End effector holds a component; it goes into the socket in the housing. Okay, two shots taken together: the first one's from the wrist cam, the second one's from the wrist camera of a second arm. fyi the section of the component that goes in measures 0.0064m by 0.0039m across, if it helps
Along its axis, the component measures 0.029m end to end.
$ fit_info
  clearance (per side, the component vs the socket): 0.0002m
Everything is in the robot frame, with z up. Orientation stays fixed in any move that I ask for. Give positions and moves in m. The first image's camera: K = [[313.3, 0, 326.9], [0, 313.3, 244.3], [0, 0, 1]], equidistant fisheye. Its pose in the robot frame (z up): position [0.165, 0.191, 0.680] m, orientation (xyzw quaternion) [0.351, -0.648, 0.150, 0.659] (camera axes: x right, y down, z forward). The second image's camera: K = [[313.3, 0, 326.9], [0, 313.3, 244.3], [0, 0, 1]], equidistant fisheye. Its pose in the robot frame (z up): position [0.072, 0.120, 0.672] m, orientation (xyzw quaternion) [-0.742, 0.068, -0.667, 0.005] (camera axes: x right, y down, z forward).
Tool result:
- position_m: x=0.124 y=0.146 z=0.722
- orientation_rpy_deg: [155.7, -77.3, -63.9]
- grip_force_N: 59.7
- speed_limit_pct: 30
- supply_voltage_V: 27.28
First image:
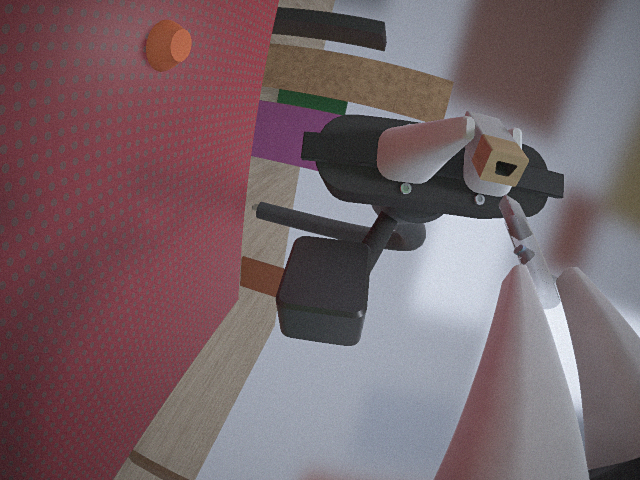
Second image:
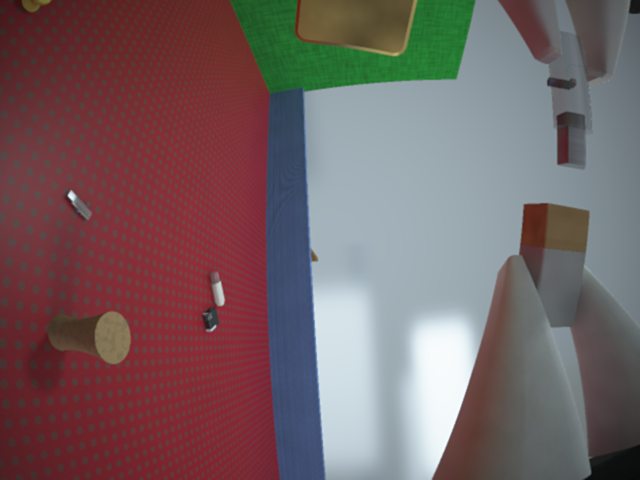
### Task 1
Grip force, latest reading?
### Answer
59.7 N
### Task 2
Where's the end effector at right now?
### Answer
x=0.124 y=0.146 z=0.722
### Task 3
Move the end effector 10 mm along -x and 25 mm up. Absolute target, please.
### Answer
x=0.114 y=0.146 z=0.747
